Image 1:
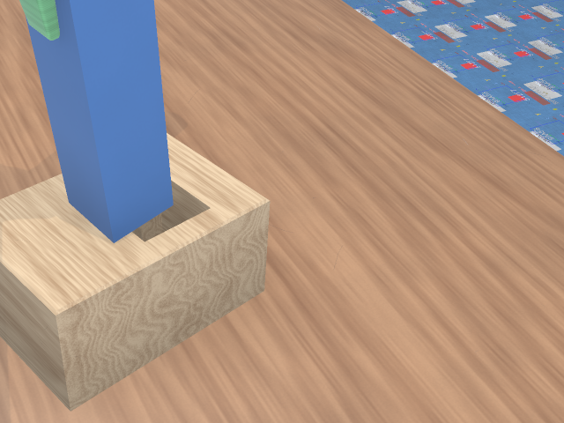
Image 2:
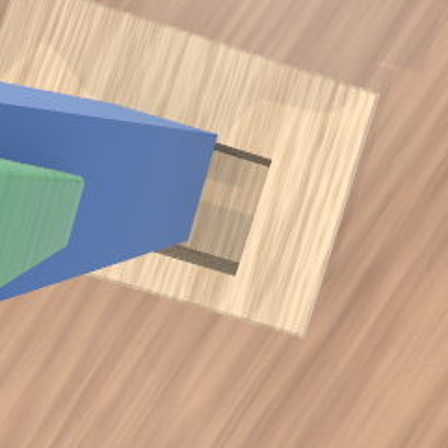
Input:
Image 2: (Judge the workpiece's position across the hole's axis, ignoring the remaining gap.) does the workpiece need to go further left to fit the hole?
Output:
no

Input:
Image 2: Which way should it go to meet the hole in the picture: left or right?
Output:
Right

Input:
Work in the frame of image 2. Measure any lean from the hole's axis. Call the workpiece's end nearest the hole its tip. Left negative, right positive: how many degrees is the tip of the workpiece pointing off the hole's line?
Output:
9°

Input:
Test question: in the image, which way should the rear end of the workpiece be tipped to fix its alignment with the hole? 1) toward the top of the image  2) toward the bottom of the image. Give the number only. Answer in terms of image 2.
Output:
1

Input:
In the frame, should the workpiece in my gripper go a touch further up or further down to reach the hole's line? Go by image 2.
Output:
down

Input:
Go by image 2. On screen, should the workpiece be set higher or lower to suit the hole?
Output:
lower
